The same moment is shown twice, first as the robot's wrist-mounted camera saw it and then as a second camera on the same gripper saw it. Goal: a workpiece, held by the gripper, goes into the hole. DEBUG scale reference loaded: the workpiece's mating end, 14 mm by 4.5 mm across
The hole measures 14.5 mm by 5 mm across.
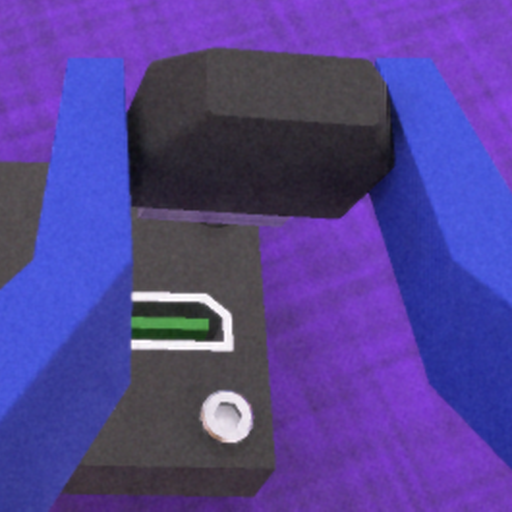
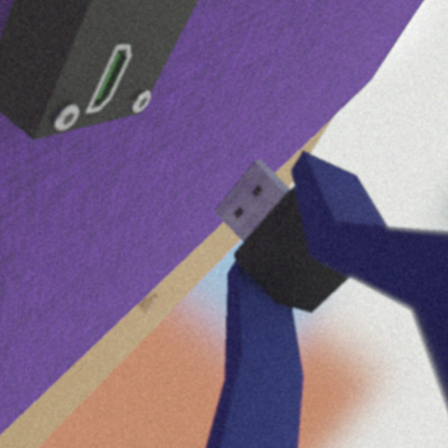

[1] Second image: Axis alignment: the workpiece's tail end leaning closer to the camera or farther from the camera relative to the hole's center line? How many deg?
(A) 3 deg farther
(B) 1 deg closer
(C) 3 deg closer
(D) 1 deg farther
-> C

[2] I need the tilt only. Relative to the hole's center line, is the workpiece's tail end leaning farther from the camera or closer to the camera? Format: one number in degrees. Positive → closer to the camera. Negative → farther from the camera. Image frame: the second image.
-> 3

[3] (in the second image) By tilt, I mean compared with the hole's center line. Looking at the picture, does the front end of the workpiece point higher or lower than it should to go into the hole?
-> higher

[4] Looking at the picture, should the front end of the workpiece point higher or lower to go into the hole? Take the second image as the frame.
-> lower

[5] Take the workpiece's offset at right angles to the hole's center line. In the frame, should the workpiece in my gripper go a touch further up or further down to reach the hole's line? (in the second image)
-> up

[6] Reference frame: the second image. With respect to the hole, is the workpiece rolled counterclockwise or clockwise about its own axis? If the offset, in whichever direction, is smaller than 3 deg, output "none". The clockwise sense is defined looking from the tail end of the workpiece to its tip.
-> none
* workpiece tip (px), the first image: (209, 201)
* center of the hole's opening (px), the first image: (163, 320)
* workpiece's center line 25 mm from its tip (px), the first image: (282, 99)
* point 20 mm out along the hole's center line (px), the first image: (183, 257)
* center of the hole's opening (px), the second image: (110, 78)
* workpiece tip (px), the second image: (238, 184)
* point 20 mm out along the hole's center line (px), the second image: (182, 135)
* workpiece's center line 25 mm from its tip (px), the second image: (328, 277)
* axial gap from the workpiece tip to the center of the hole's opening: 35.3 mm
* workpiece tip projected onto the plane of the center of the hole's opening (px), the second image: (108, 81)
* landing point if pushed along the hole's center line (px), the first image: (168, 324)

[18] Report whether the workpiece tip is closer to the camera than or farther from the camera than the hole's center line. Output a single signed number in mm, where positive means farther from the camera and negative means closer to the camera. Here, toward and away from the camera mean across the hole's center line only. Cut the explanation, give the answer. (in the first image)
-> -0.2
